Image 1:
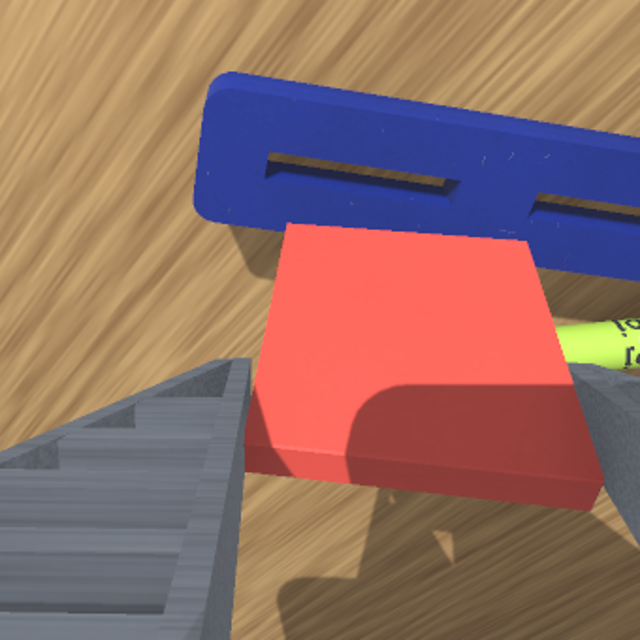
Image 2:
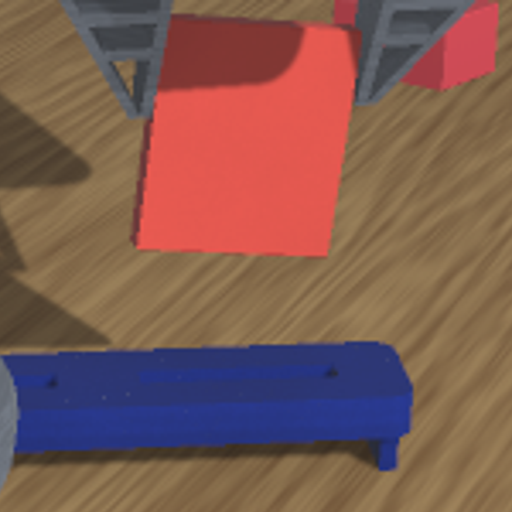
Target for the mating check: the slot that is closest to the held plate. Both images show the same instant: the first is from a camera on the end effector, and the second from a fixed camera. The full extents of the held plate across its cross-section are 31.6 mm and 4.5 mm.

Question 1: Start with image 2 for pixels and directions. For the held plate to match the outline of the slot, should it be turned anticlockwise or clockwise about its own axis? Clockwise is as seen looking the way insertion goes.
Clockwise

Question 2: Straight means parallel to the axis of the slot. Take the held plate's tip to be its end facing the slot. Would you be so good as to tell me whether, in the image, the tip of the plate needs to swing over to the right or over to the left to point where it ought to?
It needs to swing 7.0° over to the right.

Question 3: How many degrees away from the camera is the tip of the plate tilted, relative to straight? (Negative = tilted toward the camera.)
-2.7°

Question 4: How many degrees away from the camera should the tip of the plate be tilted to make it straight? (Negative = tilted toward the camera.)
2.7°

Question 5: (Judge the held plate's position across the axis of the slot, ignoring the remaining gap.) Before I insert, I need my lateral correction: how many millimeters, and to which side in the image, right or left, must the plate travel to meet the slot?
1.8 mm, right

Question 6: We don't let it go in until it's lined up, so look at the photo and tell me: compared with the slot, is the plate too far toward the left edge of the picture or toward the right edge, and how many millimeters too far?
Toward the left edge, 1.8 mm

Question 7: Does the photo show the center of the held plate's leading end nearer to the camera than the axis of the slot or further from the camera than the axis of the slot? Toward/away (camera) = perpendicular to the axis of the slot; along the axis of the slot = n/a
Nearer
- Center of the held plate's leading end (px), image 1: (402, 244)
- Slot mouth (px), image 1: (362, 180)
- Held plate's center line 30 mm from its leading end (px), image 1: (413, 426)
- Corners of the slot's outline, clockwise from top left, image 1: (269, 151), (461, 180), (451, 207), (263, 179)
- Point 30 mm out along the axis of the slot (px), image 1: (389, 298)
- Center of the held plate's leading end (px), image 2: (229, 249)
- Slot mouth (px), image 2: (238, 373)
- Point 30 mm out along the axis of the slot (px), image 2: (241, 194)
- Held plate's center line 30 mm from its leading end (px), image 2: (256, 58)
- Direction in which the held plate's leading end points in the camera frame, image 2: [-0.11, 0.87, 0.48]
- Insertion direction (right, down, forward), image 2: [0.01, 0.86, 0.52]
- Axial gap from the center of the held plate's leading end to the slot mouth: 22.2 mm
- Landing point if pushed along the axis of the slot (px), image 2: (226, 381)
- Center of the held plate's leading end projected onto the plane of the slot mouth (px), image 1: (380, 165)

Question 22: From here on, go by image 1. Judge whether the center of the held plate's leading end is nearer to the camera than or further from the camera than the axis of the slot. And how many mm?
Nearer, 1.9 mm

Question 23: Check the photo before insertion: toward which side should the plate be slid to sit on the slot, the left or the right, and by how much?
The left, 3.4 mm
